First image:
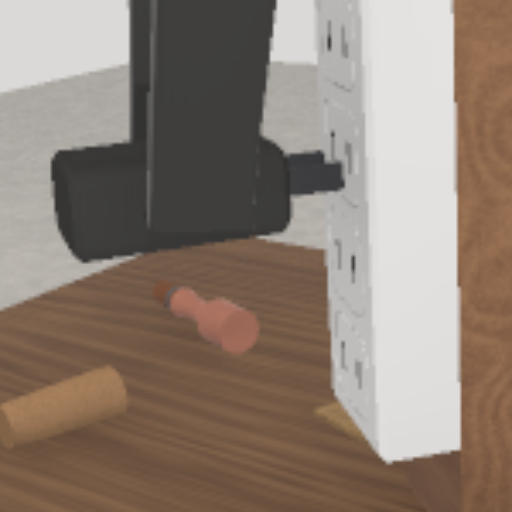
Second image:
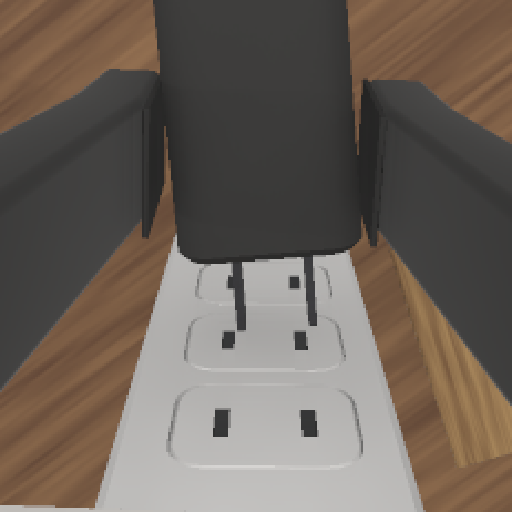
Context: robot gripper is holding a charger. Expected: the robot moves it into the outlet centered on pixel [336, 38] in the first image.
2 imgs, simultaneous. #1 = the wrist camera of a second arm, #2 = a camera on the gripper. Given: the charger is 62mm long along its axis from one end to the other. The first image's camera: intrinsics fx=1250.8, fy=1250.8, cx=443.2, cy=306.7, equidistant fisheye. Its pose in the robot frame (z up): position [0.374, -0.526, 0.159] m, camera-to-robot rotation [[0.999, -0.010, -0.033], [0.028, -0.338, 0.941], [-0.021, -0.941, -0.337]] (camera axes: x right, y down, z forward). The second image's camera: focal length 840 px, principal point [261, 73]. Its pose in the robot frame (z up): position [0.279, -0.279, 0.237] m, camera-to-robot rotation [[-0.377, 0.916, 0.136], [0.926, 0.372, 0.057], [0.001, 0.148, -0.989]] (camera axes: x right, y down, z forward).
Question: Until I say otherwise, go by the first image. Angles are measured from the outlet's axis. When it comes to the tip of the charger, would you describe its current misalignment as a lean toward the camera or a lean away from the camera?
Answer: Away
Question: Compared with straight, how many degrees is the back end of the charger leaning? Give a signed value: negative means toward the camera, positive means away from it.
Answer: -5°
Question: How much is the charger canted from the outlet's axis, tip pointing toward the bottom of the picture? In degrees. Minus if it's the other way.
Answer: -1
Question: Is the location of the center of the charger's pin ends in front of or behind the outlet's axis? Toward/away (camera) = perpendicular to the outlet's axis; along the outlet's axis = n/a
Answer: Behind
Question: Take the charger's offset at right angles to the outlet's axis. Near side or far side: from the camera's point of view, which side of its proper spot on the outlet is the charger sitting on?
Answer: Far side
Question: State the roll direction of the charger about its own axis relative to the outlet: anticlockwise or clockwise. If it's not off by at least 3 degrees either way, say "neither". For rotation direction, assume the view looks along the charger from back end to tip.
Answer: neither
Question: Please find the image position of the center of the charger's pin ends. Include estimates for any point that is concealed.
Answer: [333, 169]
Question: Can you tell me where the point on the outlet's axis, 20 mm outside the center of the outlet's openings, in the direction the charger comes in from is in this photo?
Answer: [247, 45]
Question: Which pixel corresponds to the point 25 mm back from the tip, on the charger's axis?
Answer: [227, 183]
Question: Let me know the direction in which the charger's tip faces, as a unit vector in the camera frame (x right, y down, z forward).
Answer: [0.90, -0.16, 0.40]
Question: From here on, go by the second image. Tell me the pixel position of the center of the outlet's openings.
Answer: [265, 422]
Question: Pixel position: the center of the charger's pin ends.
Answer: [277, 321]
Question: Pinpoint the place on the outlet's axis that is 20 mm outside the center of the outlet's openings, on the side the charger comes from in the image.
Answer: [266, 291]
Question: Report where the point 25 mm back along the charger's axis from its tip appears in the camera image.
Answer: [266, 188]
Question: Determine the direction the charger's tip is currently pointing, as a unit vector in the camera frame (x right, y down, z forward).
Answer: [0.08, 0.99, 0.15]
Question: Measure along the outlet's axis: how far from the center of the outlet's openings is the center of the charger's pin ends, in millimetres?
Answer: 1.4 mm
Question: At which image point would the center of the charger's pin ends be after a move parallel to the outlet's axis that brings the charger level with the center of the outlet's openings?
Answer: [277, 329]
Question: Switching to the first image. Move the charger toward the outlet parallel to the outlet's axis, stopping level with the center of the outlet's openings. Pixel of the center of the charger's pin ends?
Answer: [339, 168]
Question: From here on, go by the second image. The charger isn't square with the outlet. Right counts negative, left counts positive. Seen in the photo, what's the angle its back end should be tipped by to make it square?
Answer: -5°
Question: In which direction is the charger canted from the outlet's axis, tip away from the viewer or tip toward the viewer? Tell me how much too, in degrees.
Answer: 0 degrees
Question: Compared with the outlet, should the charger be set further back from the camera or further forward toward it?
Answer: Further forward
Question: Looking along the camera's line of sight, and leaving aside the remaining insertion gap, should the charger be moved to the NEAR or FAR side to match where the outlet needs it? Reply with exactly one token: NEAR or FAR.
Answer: NEAR
